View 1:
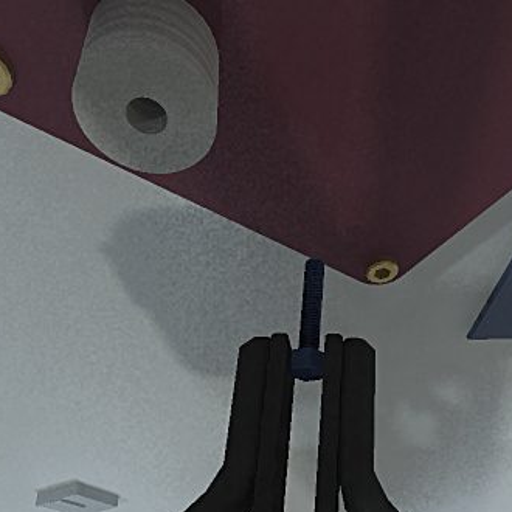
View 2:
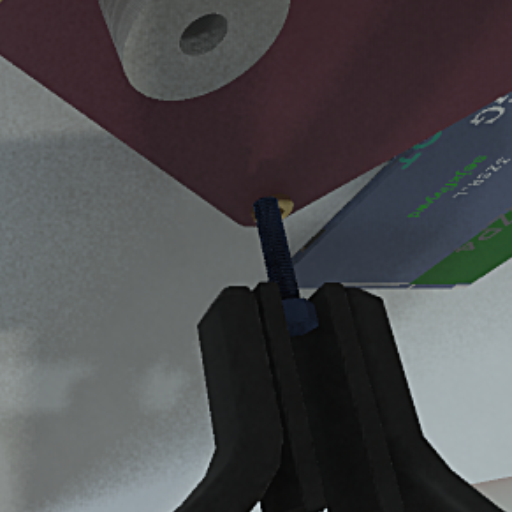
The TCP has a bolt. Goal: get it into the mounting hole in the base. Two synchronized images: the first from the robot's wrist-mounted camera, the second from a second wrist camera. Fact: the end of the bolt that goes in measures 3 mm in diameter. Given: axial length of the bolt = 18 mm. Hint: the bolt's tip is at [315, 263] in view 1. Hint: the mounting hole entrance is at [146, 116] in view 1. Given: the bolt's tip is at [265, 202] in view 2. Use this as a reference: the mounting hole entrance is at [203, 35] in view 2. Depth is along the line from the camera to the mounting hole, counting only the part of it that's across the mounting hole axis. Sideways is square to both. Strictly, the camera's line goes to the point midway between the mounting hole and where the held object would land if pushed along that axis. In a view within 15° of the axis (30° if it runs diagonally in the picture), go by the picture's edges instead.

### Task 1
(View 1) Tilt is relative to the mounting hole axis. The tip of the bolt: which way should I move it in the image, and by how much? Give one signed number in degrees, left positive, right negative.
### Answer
7°
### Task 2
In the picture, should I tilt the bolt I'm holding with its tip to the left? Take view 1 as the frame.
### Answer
Yes
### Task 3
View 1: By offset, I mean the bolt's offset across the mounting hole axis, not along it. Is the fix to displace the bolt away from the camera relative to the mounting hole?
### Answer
No
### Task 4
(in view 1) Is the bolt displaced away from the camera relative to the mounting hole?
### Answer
Yes
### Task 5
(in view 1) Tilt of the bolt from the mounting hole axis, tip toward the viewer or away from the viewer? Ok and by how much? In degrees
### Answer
Toward, 6 degrees
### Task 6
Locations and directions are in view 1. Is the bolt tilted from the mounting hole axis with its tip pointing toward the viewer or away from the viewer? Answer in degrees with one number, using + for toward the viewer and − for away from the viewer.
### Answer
6
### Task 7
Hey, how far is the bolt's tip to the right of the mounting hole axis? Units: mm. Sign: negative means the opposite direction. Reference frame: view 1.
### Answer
21
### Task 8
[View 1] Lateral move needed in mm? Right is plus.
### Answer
-21 mm
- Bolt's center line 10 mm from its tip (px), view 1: [310, 321]
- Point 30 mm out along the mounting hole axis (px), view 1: [114, 344]
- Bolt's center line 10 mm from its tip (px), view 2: [279, 268]
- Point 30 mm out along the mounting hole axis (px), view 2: [334, 294]
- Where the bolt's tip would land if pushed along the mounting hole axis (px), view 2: [264, 200]
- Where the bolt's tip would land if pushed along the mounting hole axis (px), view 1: [314, 261]
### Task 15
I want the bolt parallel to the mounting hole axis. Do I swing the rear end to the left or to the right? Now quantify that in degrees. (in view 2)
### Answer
Right, 9 degrees
